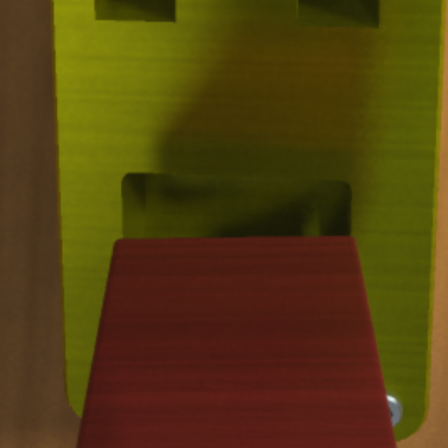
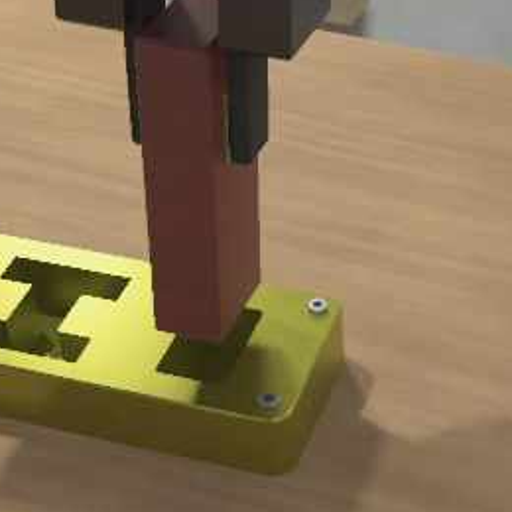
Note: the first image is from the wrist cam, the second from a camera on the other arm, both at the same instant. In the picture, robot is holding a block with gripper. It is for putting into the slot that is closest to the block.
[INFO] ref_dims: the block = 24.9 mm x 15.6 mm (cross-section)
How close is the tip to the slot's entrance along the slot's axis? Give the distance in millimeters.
9.3 mm

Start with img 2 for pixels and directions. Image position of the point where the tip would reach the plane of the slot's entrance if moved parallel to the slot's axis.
(213, 338)

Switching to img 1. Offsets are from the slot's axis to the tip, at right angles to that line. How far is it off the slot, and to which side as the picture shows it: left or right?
0.8 mm to the right

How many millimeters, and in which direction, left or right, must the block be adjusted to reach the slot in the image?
0.8 mm, left

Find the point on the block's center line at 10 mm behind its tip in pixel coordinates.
(235, 367)

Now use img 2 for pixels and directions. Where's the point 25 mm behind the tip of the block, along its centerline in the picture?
(204, 213)

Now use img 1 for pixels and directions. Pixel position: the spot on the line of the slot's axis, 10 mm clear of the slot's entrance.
(227, 299)

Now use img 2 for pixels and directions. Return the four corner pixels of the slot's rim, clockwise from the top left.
(198, 298), (264, 311), (223, 385), (153, 371)

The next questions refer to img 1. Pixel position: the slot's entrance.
(235, 243)

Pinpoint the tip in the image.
(235, 298)

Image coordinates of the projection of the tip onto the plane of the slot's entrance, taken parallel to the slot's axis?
(242, 247)

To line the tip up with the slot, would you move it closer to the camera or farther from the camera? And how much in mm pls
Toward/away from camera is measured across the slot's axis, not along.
0.3 mm closer

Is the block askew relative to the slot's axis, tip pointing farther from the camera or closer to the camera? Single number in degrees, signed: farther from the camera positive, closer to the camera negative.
-0.9

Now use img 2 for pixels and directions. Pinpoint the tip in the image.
(209, 307)

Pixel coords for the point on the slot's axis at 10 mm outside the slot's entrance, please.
(205, 307)

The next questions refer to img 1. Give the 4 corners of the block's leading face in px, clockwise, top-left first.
(122, 240), (347, 238), (344, 354), (126, 357)

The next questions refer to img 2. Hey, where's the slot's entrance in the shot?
(210, 340)

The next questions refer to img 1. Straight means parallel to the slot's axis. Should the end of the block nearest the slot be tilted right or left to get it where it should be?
right

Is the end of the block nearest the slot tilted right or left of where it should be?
left

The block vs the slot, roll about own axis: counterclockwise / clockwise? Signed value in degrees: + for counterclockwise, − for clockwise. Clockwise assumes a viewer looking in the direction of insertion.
0.0

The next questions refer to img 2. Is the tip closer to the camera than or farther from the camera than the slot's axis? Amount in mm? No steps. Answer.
0.5 mm farther
